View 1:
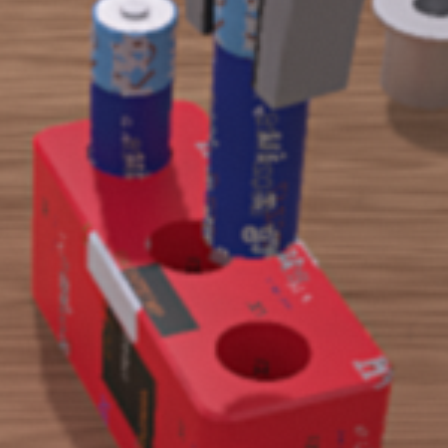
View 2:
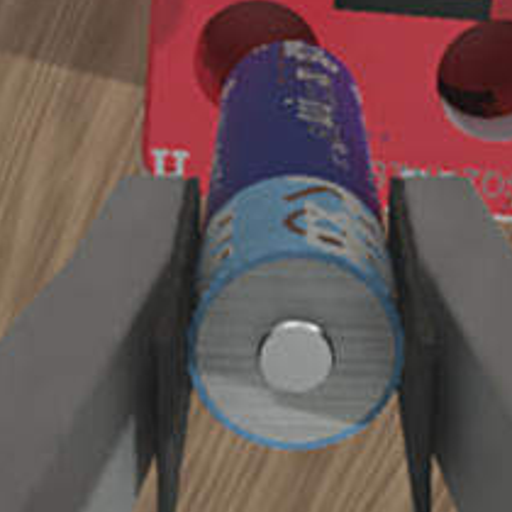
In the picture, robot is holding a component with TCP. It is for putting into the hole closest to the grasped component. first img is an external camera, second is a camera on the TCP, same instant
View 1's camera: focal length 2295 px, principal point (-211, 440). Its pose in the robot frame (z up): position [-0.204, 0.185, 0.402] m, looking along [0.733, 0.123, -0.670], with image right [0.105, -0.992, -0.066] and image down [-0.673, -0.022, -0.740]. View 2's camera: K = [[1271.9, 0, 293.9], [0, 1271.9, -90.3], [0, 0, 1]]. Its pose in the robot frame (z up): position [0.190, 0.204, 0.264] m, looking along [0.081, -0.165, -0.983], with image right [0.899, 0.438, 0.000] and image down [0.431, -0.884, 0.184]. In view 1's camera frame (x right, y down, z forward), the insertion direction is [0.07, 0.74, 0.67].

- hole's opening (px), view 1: (263, 350)
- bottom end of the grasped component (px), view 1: (250, 232)
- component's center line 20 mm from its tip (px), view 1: (255, 159)
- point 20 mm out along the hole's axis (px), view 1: (269, 283)
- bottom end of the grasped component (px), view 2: (290, 108)
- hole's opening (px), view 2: (257, 61)
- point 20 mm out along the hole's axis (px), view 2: (253, 99)
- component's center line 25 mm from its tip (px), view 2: (292, 171)
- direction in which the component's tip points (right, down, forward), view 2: [-0.01, -0.18, 0.98]
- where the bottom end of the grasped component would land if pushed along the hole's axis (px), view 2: (291, 47)
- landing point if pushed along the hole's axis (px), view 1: (241, 338)
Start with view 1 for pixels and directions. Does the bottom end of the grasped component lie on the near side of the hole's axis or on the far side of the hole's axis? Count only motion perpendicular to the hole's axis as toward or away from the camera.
far side
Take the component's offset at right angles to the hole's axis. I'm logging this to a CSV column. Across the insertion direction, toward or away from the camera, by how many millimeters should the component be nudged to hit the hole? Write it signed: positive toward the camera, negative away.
3.7
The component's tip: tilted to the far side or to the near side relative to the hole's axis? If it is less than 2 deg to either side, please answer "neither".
neither
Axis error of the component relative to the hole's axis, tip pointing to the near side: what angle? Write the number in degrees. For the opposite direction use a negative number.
0.3
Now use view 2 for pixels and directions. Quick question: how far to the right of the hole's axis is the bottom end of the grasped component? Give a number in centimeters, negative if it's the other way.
0.58
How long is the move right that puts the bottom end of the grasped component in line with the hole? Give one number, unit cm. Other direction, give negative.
-0.58
